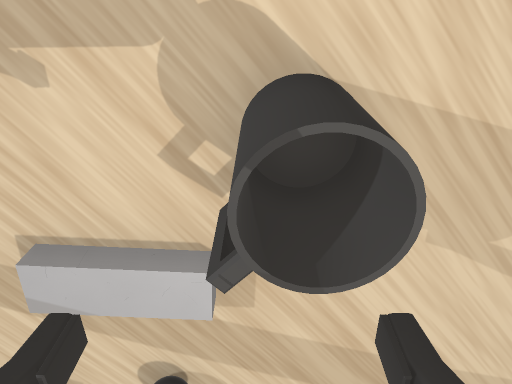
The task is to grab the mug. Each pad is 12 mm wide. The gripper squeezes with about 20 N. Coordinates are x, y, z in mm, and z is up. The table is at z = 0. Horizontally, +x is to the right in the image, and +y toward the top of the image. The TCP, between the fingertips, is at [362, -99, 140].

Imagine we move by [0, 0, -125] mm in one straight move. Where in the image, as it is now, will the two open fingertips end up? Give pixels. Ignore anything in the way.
[172, 167] and [318, 166]

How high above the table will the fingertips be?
16 mm

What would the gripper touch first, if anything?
The mug
